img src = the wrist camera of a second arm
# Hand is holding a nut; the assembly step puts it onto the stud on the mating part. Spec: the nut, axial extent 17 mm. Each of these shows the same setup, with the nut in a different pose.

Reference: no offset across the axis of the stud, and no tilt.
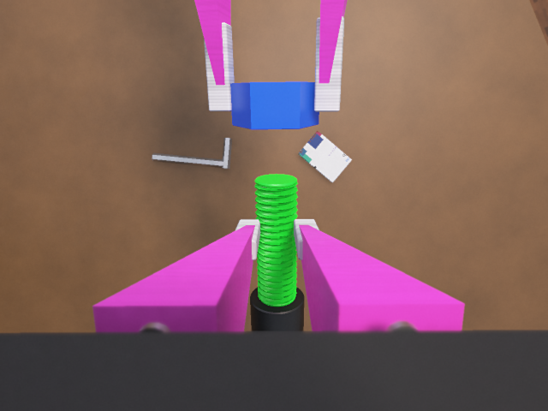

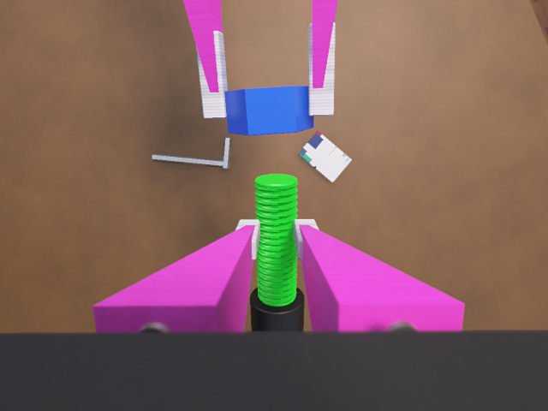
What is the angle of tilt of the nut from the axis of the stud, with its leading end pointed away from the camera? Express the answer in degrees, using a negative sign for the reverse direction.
-2

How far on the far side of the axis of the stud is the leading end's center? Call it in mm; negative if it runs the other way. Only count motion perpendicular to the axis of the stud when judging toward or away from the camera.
0.3

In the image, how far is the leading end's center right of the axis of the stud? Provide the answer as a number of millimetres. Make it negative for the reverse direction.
-1.9

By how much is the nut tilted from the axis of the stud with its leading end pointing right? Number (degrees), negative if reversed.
3

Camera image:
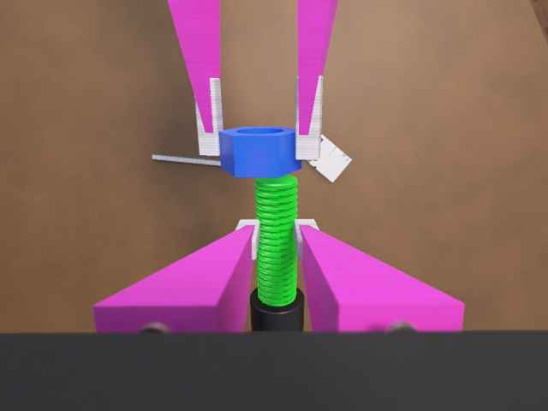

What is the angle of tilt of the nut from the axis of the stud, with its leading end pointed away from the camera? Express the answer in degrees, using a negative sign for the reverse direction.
0

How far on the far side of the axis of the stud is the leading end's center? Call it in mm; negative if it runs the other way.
2.9

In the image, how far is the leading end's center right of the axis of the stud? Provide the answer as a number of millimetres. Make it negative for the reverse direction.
-6.7

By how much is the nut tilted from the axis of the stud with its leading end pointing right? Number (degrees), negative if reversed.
0

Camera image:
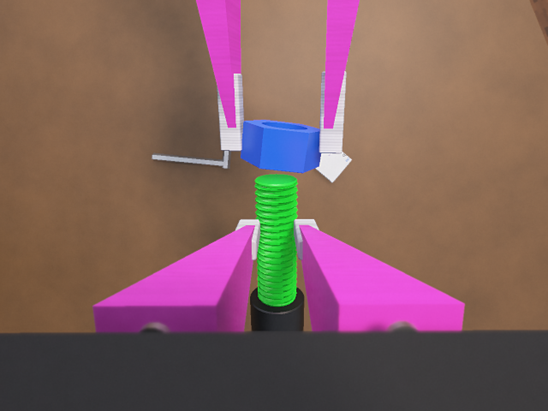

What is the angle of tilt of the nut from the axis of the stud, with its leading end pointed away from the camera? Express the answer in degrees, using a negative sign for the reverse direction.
0

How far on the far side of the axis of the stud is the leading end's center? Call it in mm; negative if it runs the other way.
7.4

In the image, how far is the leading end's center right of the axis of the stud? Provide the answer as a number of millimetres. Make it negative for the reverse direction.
1.9

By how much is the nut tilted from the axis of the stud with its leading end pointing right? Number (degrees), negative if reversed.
-7

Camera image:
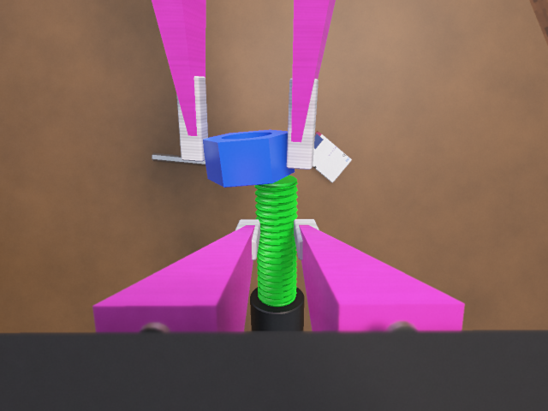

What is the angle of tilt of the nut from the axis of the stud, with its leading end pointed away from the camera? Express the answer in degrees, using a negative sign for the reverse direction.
-1

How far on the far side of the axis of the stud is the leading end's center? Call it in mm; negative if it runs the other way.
-8.3

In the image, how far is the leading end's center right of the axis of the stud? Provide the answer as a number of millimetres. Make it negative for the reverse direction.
-10.8

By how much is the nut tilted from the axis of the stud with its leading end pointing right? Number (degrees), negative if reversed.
4

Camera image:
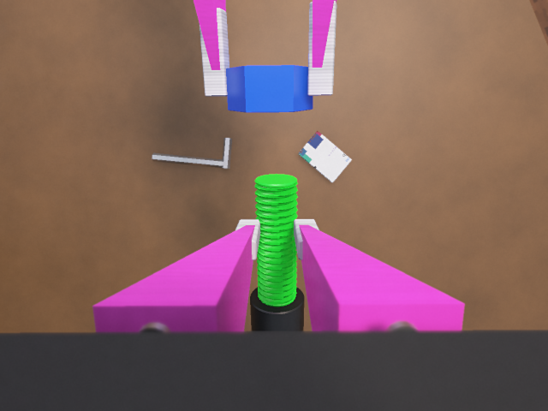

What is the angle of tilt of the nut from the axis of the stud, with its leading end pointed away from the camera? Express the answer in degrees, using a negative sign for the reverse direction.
0

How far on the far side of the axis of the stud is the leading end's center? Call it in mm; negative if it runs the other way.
5.1

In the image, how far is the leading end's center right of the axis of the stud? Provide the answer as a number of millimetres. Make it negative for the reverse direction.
-2.2

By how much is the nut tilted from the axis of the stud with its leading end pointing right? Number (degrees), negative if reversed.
0
